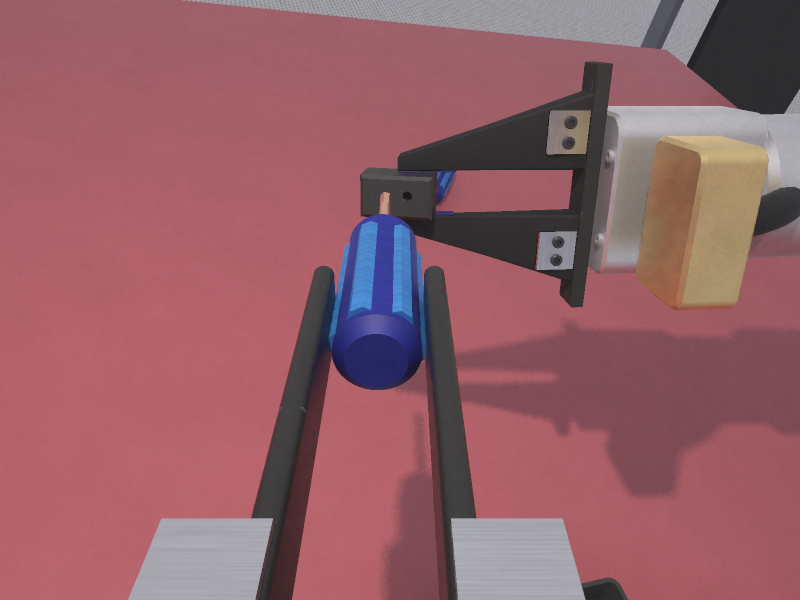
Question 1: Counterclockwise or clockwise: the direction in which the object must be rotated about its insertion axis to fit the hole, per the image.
clockwise
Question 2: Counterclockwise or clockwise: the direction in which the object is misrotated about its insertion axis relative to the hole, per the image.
counterclockwise
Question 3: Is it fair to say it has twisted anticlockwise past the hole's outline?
Yes
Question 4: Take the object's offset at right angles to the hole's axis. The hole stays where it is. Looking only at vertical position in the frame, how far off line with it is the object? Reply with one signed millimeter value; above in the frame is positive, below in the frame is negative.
+6.4 mm
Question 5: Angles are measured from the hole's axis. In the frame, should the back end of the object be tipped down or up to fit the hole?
up
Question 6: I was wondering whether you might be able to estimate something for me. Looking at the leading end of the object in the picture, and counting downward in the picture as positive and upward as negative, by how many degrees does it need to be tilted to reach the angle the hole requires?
+7°
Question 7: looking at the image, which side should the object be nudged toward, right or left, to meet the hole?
right
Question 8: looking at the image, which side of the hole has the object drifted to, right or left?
left
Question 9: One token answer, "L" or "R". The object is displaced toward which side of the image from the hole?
L
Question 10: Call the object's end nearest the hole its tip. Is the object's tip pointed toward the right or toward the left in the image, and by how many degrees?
Toward the left, 10°
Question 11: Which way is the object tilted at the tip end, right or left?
Left
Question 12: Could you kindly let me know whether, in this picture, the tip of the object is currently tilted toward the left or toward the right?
The tip is tilted toward the left.
